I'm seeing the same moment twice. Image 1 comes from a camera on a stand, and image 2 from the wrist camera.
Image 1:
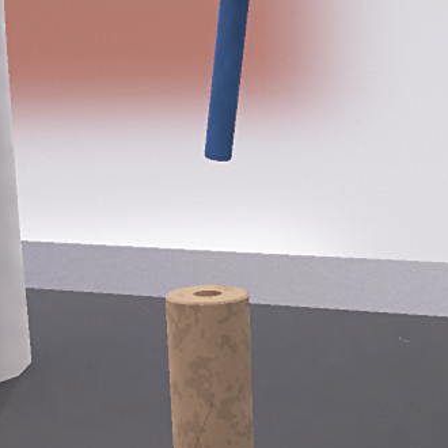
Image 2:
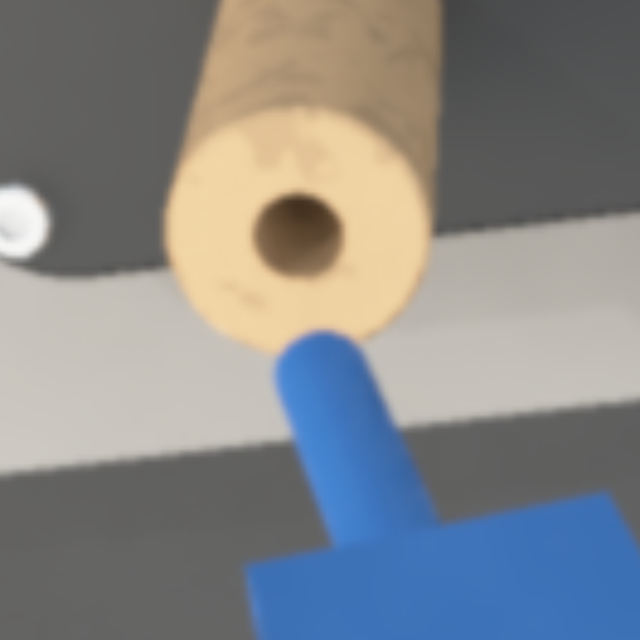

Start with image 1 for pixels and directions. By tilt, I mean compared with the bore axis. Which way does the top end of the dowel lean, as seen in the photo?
Right

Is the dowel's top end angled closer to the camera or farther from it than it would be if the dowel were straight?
It's angled closer to the camera.

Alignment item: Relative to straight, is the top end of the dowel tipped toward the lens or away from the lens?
The top end is tipped 8° toward the lens.

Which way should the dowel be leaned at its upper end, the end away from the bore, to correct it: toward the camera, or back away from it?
Back away from it

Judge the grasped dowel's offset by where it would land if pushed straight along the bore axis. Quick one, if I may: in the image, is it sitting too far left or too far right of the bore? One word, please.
right

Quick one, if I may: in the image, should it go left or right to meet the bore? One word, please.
left
